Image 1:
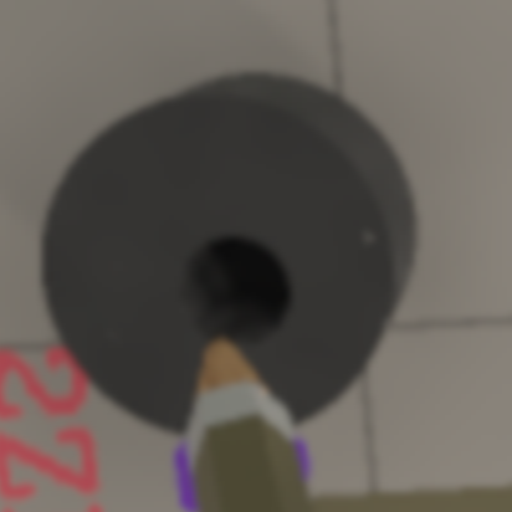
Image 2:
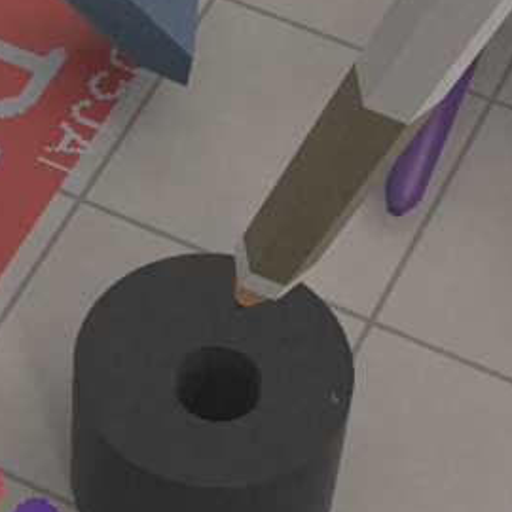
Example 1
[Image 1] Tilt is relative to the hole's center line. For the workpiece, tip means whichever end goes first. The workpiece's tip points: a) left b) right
a
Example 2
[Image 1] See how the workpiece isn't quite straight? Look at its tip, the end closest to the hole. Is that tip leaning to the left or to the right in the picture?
Left
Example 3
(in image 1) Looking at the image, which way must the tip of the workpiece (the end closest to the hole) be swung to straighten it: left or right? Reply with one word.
right
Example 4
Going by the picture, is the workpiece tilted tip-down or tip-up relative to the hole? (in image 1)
tip-up
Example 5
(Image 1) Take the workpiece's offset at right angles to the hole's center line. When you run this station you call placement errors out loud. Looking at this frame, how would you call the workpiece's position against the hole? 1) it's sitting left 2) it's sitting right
2
